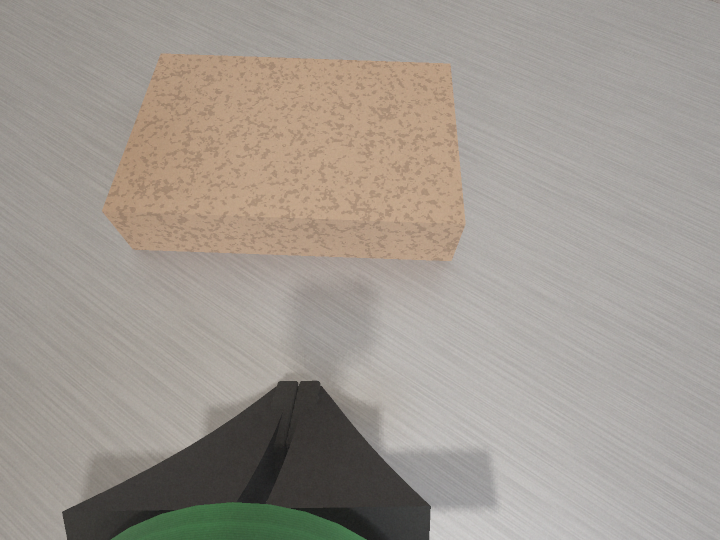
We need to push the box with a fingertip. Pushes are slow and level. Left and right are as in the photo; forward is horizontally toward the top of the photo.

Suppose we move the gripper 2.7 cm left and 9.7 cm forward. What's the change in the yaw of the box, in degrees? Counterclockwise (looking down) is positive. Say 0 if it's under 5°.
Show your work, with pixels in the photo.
The push goes from (299, 400) to (249, 159).
In the photo, it goes mostly up.
The center of mass is at (299, 152).
The push's line passes left of the center of mass.
Pushing up, left of the center of mass, turns it clockwise.
Answer: -20
